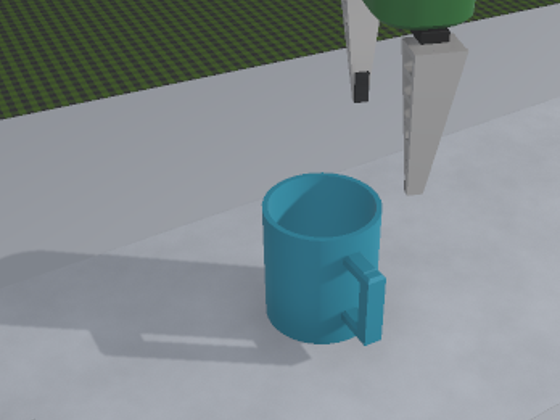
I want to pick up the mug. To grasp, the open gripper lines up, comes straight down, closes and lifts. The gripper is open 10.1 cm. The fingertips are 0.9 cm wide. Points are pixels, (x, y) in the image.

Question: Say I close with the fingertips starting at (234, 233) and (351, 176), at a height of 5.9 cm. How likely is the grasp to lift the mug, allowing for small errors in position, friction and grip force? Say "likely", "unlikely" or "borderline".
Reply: unlikely
